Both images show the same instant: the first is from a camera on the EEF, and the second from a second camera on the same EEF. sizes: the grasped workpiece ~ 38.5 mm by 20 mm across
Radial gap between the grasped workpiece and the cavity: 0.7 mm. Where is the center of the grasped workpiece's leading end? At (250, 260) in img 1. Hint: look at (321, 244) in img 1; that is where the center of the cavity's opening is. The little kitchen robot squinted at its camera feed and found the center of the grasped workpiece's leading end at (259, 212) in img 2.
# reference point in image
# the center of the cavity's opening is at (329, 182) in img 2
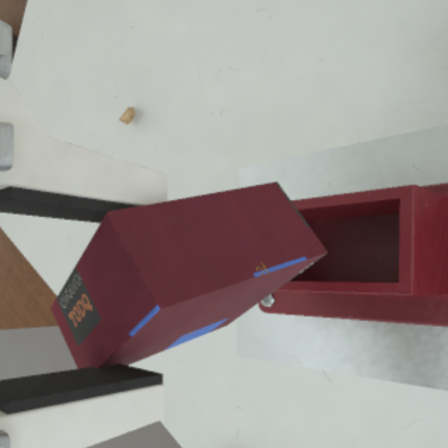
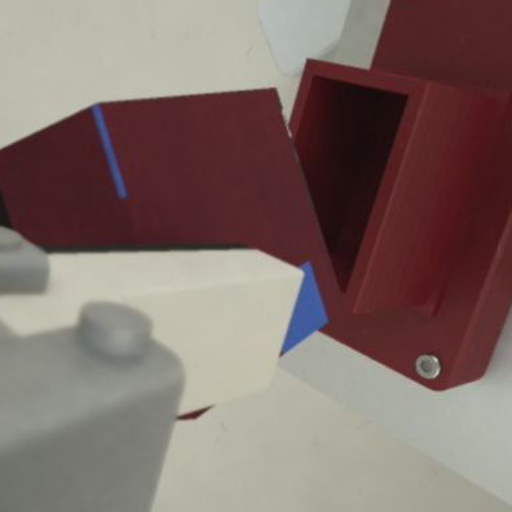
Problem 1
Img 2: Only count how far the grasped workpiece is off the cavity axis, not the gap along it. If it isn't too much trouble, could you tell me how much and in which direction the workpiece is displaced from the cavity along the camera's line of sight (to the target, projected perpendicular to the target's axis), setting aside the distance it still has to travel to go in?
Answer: 4.0 mm toward the camera
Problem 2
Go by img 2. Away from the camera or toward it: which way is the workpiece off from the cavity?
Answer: toward
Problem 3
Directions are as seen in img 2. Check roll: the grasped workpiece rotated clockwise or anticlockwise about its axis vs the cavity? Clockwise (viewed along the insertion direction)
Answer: anticlockwise
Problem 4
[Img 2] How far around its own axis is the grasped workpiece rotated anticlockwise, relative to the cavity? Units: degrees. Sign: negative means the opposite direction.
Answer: 32
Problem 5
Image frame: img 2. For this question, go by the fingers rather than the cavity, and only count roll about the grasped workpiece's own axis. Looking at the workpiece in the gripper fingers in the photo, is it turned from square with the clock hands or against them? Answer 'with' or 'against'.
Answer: against
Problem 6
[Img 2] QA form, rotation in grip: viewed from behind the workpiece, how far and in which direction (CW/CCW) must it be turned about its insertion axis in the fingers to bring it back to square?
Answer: 31° CW
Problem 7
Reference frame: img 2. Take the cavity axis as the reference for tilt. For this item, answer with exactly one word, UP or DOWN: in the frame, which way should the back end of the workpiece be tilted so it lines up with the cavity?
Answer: UP
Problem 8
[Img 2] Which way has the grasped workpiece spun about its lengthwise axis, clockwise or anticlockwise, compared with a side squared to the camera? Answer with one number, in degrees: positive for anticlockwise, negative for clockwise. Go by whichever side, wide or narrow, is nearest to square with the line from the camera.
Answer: -4
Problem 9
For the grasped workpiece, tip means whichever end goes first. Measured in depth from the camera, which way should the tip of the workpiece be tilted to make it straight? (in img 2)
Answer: Toward the camera
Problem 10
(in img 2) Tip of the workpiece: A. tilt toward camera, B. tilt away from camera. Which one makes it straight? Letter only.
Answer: A
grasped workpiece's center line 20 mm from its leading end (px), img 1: (194, 277)
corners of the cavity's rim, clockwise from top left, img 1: (260, 213), (400, 198), (398, 283), (259, 280)
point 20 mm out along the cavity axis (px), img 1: (284, 240)
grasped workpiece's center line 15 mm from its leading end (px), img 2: (216, 228)
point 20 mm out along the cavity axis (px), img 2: (268, 177)
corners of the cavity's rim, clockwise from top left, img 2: (313, 74), (409, 94), (345, 293), (261, 255)
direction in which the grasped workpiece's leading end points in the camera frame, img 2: [0.63, -0.19, 0.76]
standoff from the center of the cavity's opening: 27.2 mm
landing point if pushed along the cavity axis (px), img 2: (344, 214)
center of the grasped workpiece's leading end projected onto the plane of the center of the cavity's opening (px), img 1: (304, 263)
